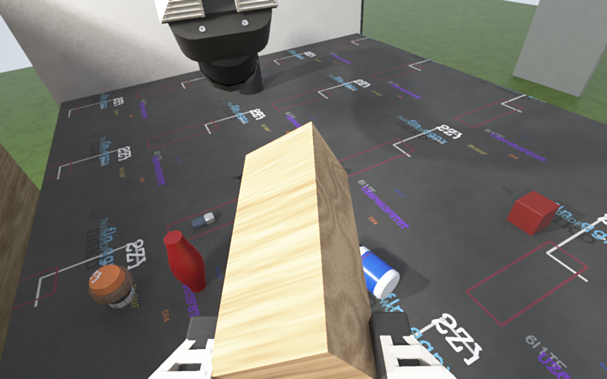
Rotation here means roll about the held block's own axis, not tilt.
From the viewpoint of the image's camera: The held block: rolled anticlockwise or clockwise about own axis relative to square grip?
anticlockwise

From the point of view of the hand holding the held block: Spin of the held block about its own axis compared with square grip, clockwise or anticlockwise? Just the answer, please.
anticlockwise
